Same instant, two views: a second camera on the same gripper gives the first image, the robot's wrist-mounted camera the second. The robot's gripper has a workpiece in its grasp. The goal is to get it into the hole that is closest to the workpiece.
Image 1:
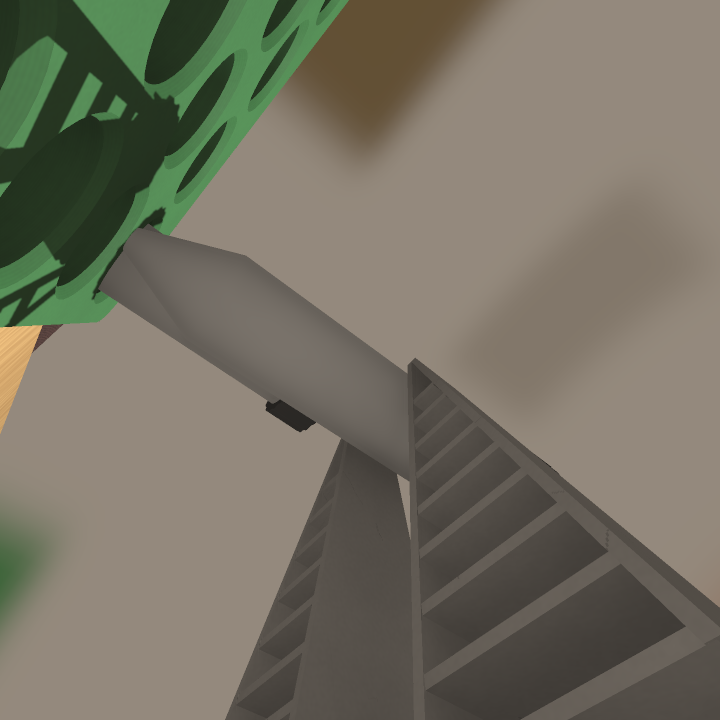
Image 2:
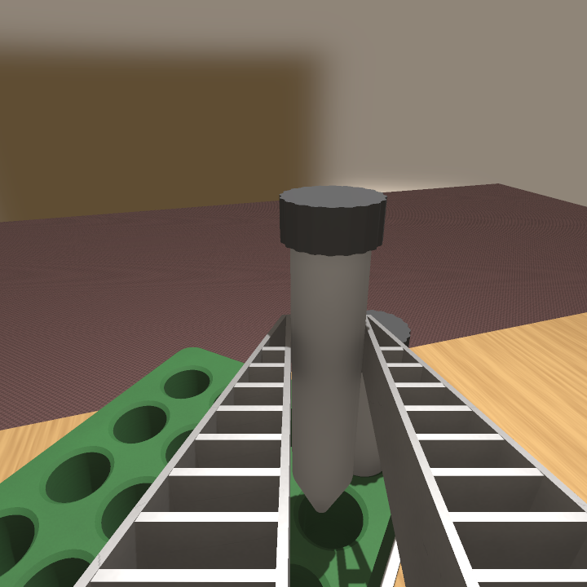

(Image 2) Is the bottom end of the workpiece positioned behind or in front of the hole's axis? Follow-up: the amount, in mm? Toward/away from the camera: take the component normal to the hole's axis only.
0.6 mm in front

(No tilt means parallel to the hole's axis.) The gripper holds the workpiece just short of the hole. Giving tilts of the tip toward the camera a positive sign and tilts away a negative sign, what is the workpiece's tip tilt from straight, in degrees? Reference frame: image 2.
+2°

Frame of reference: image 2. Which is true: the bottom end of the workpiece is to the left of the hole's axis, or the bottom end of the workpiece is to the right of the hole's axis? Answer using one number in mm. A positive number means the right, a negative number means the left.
-4.1

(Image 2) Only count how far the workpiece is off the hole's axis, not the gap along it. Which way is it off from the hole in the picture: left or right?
Left

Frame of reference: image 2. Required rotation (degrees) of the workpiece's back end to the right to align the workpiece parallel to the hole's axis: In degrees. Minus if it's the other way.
0
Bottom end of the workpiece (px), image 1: [131, 238]
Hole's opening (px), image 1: [105, 241]
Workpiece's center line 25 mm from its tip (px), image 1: [231, 307]
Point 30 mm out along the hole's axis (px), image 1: [223, 324]
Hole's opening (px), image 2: [330, 512]
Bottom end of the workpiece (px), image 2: [321, 506]
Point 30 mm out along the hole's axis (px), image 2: [334, 461]
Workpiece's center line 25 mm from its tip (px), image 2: [322, 462]
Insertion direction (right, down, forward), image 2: [0.00, 0.89, 0.45]
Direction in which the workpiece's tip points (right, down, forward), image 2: [0.01, 0.90, 0.43]
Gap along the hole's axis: 4.0 mm
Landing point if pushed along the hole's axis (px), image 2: [320, 512]
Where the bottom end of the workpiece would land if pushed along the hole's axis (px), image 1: [113, 226]
